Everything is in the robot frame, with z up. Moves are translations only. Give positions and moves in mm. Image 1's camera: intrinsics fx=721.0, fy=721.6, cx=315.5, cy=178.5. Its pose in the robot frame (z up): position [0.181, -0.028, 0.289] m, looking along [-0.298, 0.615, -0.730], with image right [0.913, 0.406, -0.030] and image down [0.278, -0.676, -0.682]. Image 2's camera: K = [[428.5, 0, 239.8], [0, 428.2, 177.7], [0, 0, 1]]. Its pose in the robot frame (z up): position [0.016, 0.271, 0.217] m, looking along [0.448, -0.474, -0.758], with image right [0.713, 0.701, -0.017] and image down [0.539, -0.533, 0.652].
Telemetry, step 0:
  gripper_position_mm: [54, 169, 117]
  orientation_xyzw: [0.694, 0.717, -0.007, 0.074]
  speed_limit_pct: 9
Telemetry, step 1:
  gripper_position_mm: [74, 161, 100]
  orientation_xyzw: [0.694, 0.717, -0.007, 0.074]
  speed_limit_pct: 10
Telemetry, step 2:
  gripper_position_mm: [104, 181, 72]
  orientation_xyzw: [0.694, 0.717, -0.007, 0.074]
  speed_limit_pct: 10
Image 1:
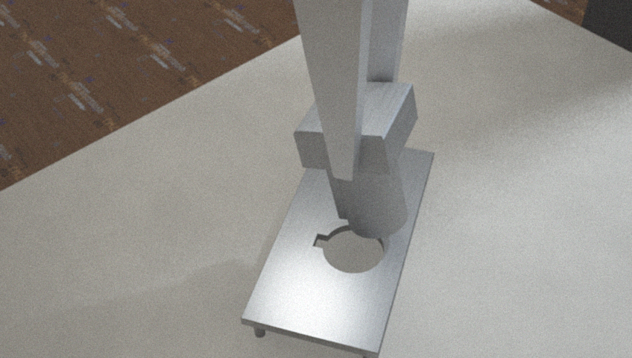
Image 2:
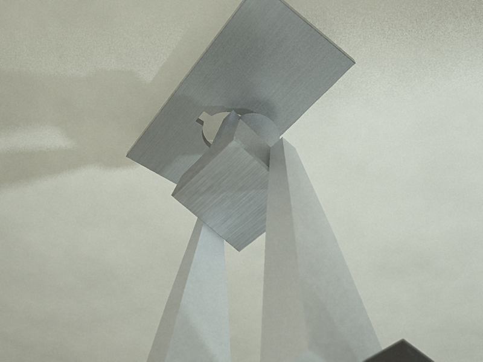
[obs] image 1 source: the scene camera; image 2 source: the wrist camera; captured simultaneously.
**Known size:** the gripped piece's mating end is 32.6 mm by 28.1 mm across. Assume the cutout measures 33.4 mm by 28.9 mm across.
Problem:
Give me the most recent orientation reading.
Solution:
[0.694, 0.717, -0.007, 0.074]

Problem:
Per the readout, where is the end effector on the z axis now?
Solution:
72

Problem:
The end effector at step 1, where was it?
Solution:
[74, 161, 100]

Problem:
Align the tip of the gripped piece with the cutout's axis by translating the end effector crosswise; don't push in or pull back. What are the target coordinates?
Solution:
[97, 167, 72]
